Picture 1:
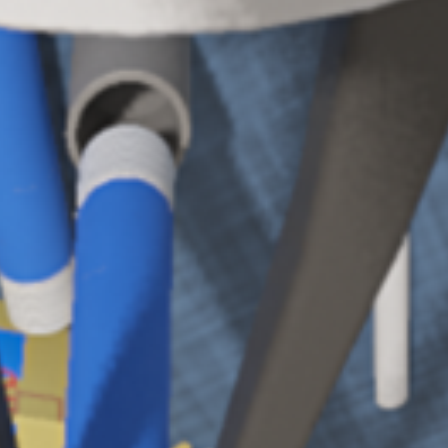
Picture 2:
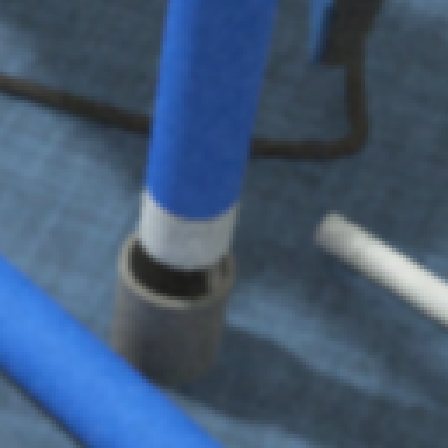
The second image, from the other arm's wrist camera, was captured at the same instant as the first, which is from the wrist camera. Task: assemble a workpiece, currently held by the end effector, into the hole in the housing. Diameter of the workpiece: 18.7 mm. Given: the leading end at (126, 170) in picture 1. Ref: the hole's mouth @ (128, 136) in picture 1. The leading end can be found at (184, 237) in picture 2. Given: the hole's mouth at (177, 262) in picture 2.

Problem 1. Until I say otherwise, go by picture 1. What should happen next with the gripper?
It's lined up and straight, so guide it straight in.
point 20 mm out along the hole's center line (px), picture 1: (125, 206)
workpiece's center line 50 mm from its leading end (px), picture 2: (215, 49)
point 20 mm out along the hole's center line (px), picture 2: (188, 196)
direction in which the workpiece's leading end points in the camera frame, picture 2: [-0.05, 0.61, 0.79]
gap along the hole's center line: 8.6 mm
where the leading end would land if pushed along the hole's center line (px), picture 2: (180, 265)
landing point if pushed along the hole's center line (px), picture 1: (128, 140)
